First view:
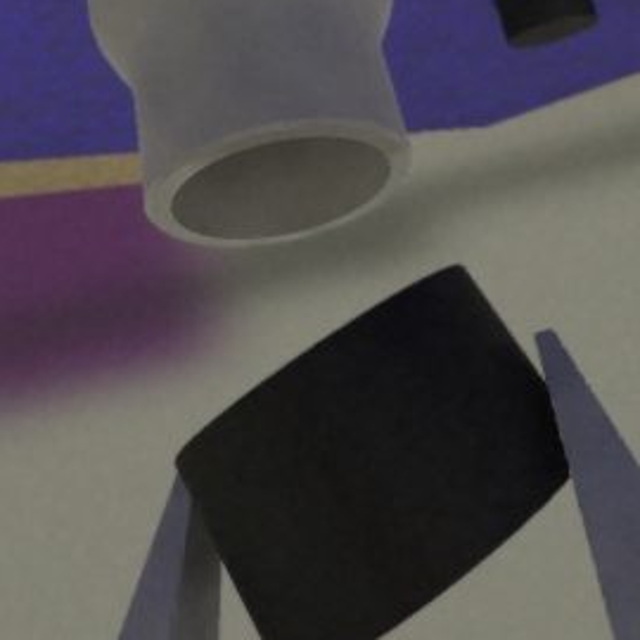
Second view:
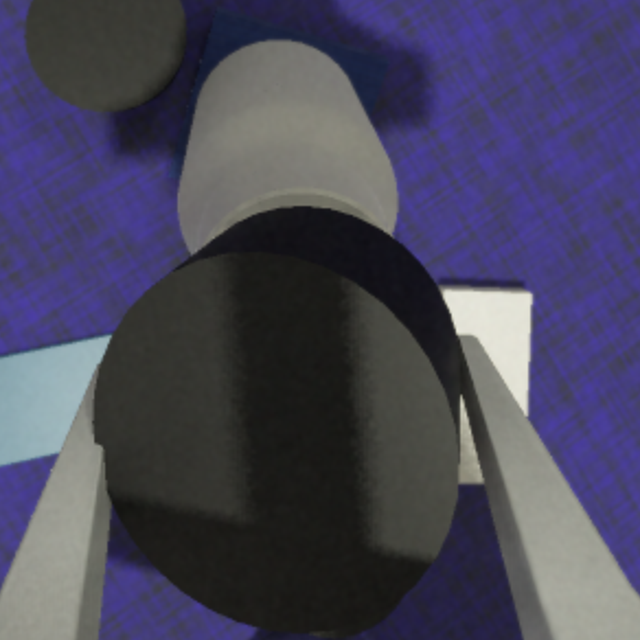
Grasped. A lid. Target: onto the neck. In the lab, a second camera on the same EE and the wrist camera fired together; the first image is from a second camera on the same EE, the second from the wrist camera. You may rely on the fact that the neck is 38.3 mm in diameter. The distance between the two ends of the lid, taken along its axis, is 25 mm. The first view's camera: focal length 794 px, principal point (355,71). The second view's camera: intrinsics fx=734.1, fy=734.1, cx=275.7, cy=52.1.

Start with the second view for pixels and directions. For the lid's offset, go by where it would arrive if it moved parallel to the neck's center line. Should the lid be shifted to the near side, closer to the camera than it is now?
No

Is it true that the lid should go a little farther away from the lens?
Yes

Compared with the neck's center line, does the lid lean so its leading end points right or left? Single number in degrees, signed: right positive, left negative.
+15

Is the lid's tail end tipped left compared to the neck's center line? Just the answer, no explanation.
yes

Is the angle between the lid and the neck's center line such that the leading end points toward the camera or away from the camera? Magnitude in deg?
away, 15°

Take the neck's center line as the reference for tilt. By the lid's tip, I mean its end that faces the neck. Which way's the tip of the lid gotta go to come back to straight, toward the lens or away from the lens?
Toward

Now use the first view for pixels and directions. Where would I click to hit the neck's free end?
(283,193)

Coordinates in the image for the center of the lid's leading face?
(326,361)

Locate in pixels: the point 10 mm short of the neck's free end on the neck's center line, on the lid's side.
(296,259)

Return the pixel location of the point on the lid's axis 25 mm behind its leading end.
(437,547)

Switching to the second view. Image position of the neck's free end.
(298,287)

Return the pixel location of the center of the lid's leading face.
(309,352)

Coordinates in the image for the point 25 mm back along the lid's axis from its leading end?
(265,439)

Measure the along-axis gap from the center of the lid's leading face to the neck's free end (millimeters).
23.1 mm

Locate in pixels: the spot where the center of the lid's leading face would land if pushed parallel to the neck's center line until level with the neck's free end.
(298,270)

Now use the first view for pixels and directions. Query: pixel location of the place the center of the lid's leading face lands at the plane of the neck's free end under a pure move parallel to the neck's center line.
(293,200)
